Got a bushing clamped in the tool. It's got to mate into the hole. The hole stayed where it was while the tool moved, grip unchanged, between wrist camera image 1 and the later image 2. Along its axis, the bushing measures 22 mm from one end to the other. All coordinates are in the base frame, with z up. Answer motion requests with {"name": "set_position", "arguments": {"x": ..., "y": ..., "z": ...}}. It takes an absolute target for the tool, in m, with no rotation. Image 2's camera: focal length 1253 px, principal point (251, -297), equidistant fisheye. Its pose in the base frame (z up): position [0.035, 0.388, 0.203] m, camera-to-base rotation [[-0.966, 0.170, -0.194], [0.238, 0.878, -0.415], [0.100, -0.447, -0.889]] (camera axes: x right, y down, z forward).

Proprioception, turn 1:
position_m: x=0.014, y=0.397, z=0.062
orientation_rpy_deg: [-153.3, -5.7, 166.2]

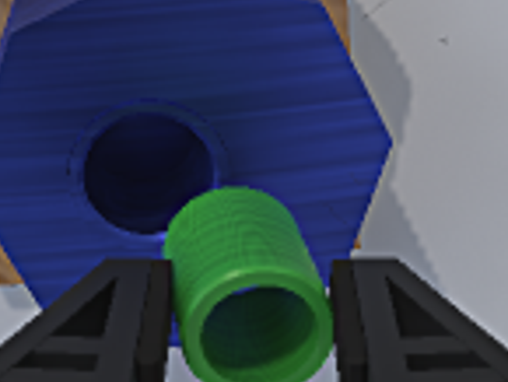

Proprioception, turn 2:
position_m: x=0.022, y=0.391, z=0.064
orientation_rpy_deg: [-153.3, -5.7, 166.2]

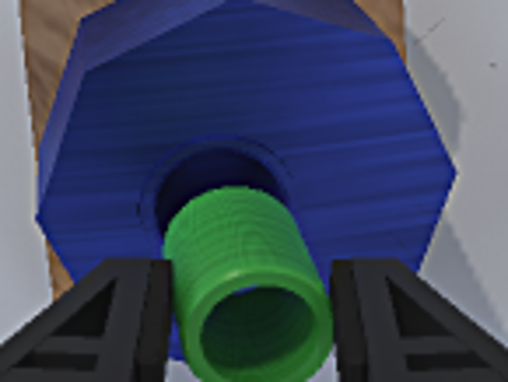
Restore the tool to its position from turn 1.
{"name": "set_position", "arguments": {"x": 0.014, "y": 0.397, "z": 0.062}}

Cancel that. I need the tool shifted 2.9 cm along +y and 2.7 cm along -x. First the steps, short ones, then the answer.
Now at x=0.022, y=0.391, z=0.064
Move by x=-0.027, y=0.029, z=0.000
x: 0.022 - 0.027 = -0.005
y: 0.391 + 0.029 = 0.420
z: 0.064 + 0.000 = 0.064
Final answer: {"name": "set_position", "arguments": {"x": -0.005, "y": 0.420, "z": 0.064}}
